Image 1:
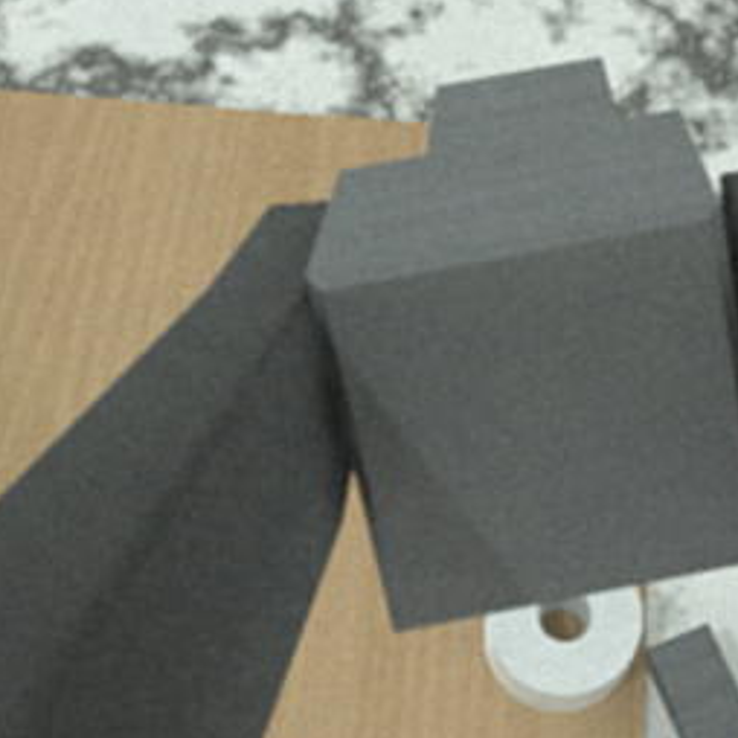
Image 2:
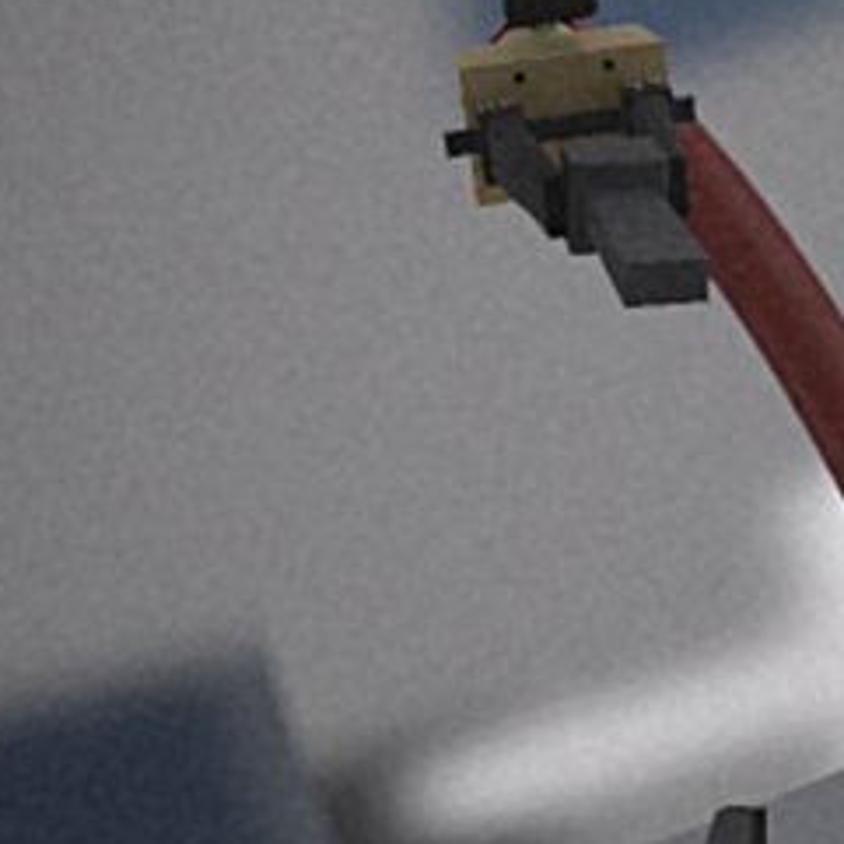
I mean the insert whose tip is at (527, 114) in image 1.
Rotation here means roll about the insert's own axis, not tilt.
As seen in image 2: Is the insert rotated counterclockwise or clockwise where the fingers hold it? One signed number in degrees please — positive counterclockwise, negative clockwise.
-7
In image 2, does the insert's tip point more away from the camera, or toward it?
toward
